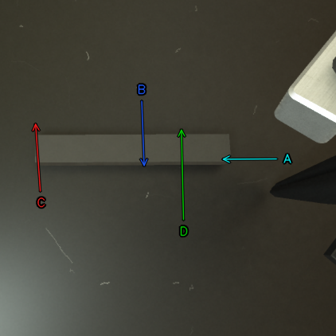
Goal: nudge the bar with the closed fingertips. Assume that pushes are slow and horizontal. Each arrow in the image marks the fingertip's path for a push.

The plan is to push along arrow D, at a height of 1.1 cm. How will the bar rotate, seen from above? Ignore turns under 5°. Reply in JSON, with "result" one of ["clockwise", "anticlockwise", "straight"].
{"result": "anticlockwise"}
